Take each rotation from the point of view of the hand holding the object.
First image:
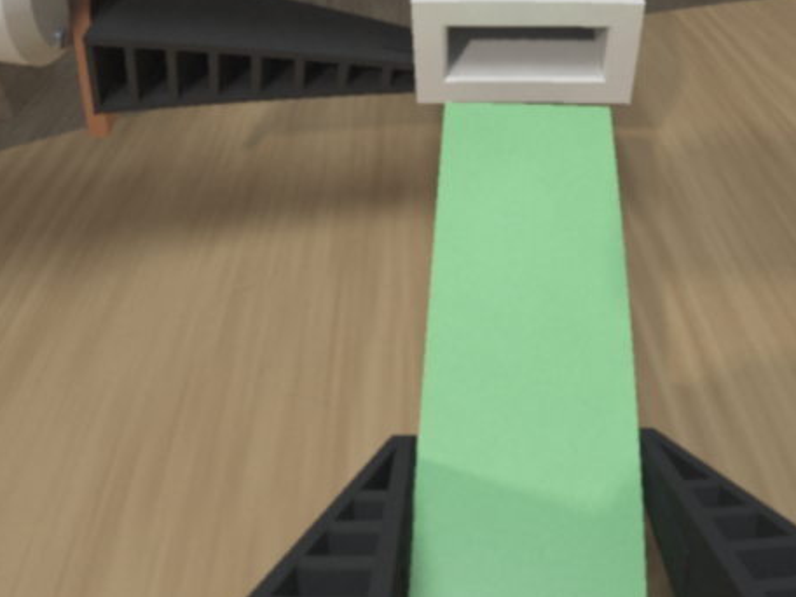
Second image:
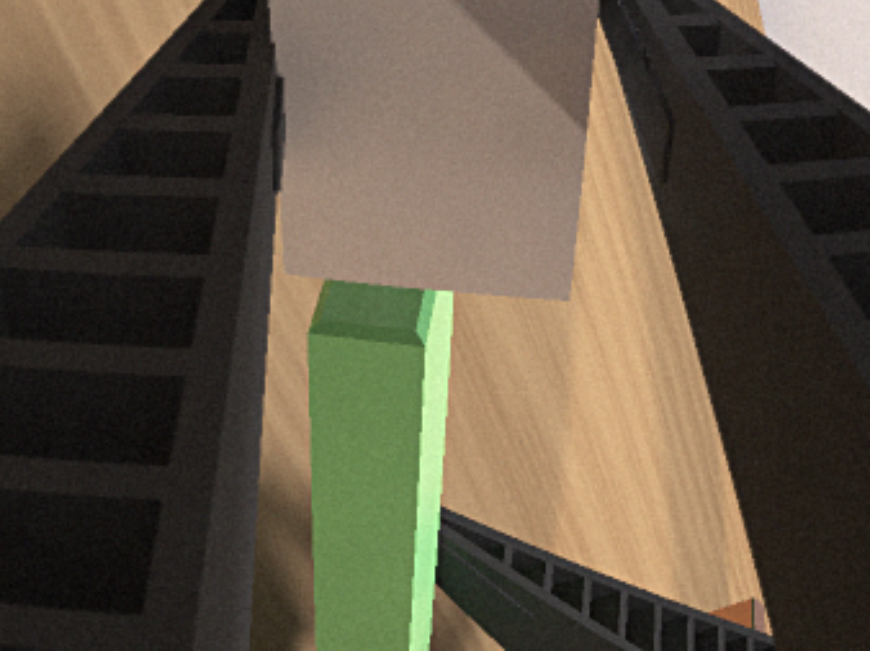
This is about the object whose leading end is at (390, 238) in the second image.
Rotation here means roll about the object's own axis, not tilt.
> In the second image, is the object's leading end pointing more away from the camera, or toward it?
toward
